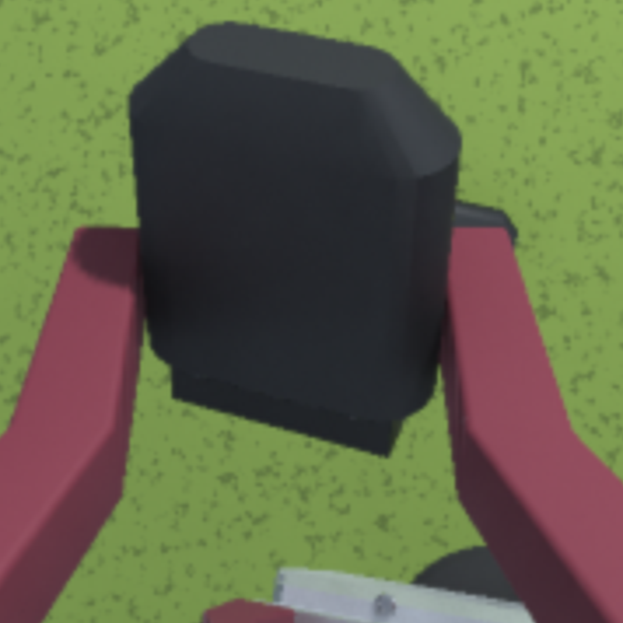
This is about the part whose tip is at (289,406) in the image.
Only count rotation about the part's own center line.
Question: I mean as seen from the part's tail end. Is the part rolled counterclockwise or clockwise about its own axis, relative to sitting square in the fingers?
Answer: clockwise
